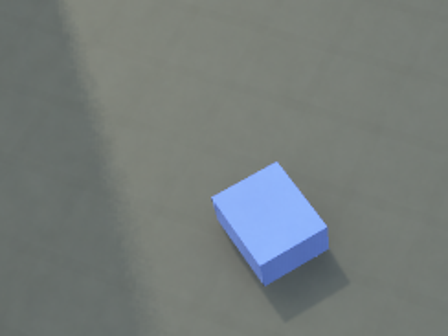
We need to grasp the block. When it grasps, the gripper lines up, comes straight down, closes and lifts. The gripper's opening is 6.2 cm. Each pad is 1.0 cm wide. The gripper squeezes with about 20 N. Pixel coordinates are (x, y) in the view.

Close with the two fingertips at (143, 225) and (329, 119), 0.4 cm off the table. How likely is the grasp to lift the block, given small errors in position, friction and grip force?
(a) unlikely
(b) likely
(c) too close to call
a
